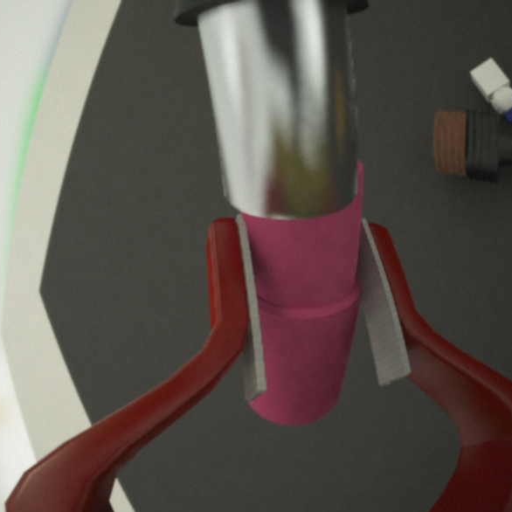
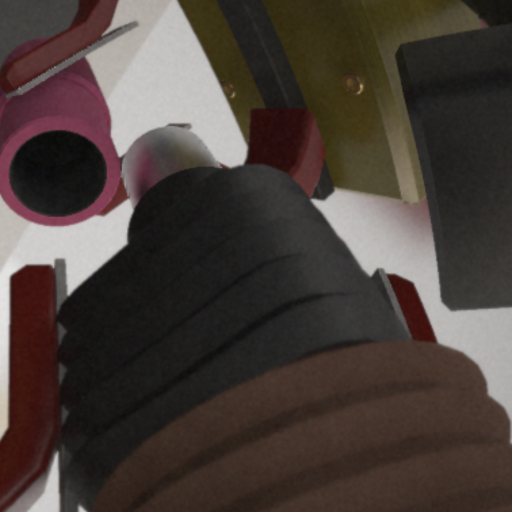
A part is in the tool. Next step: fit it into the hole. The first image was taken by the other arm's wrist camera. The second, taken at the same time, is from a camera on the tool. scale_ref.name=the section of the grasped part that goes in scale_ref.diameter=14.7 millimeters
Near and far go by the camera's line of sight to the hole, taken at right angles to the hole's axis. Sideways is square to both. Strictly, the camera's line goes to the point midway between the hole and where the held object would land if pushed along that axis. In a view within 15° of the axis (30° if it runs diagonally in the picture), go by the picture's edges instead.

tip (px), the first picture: (290, 193)
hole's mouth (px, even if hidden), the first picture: (299, 161)
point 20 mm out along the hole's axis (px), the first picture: (285, 32)
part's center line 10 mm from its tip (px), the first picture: (284, 102)
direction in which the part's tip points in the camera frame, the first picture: [0.18, 0.85, 0.49]
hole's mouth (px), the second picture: (58, 175)
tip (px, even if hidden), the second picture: (166, 166)
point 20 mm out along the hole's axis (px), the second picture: (66, 244)
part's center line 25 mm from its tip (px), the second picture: (209, 256)
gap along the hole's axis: 1.0 mm
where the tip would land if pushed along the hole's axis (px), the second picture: (164, 164)
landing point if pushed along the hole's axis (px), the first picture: (291, 201)
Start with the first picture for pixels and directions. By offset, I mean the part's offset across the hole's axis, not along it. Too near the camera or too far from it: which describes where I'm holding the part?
Too near the camera.
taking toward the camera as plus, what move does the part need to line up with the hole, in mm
-17.3 mm
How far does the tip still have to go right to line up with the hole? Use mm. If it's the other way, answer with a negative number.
1.3
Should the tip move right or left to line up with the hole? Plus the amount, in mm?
1.3 mm right
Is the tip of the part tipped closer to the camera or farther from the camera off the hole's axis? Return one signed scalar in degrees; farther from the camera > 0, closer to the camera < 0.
0
